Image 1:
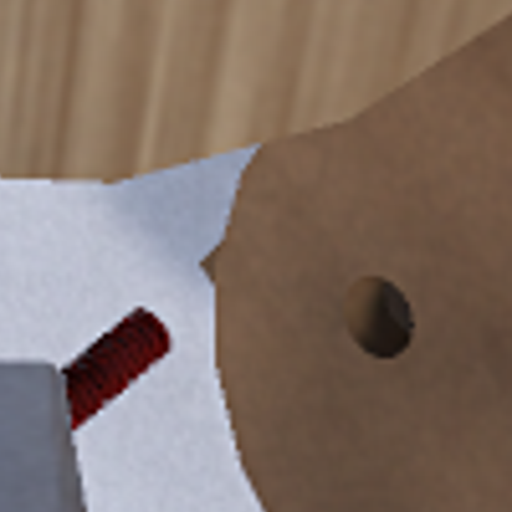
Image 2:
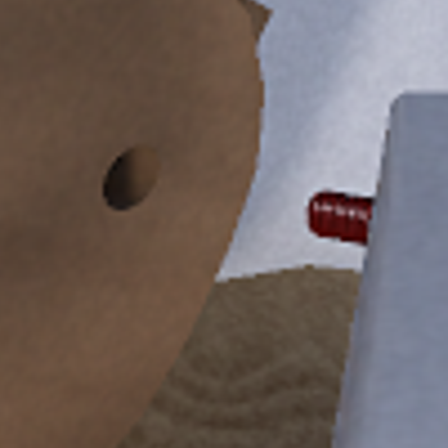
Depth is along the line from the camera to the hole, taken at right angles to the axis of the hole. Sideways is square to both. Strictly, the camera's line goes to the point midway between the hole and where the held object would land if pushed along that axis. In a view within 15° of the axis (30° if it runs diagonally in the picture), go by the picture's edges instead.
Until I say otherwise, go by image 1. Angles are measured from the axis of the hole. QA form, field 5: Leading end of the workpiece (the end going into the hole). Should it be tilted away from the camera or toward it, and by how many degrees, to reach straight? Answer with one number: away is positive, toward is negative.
15°
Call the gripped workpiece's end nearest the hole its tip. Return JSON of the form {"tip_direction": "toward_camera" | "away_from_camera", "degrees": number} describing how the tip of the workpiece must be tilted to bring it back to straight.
{"tip_direction": "away_from_camera", "degrees": 15}
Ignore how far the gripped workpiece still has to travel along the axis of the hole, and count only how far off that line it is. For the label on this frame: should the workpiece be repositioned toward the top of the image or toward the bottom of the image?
Bottom
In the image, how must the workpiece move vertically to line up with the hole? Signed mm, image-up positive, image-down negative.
-4.2 mm
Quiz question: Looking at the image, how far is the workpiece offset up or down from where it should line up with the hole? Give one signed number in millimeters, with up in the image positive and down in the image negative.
+4.2 mm
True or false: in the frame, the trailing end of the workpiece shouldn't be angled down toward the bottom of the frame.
True
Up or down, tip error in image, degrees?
Up 14°
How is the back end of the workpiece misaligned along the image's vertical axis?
Tilted down
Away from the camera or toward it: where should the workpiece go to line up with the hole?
Toward it
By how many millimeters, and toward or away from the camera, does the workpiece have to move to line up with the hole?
4.6 mm toward the camera.
